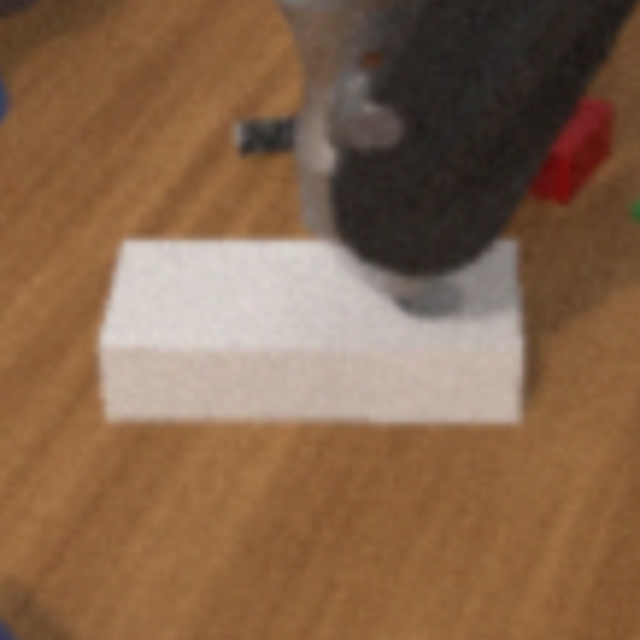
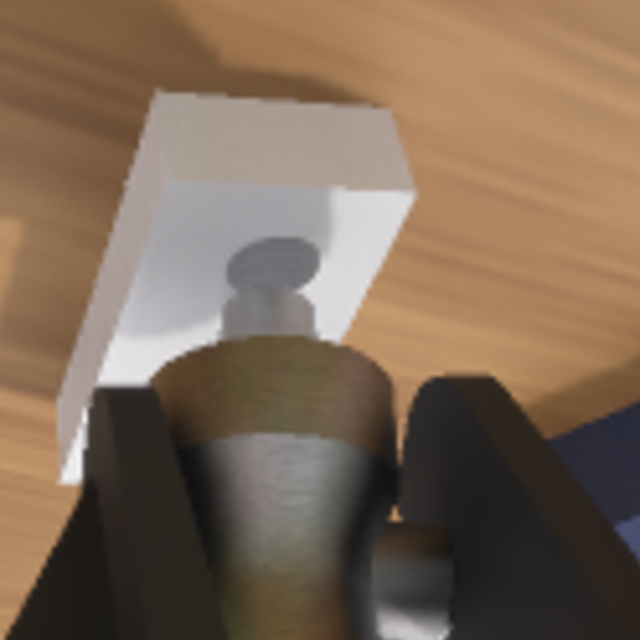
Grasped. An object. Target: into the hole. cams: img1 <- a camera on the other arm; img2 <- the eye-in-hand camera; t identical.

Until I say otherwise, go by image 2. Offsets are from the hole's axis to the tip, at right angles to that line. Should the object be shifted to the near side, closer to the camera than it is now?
Yes
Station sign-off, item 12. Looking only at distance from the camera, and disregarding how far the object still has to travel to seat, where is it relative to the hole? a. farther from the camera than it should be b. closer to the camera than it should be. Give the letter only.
a
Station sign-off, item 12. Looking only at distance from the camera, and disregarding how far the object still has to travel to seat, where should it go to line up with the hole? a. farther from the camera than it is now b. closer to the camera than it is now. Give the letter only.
b
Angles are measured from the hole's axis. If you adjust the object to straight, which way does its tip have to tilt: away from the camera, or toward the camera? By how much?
Away from the camera, 2 degrees
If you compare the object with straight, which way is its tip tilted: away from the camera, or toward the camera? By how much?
Toward the camera, 2 degrees
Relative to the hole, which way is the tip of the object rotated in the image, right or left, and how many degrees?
Right, 8 degrees
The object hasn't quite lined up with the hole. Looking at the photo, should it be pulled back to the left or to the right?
It should be pulled back to the right.
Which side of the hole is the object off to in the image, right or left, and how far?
Left, 1.2 mm
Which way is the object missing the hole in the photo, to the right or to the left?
It's missing it to the left.
